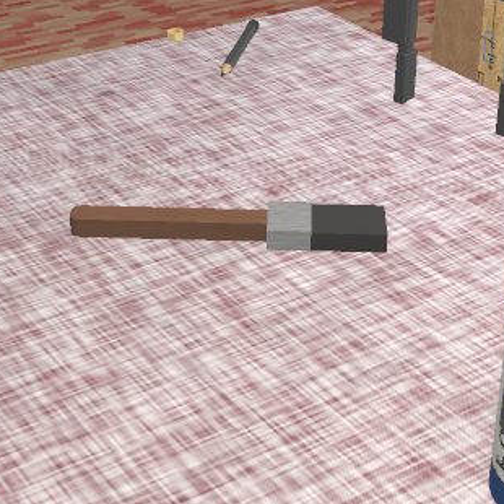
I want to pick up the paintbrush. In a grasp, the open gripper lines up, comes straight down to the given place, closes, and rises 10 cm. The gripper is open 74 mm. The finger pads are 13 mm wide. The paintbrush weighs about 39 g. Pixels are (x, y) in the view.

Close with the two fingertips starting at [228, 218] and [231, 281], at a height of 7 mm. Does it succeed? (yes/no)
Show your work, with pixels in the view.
Way in: a finger hits the paintbrush at [240, 210].
Answer: no
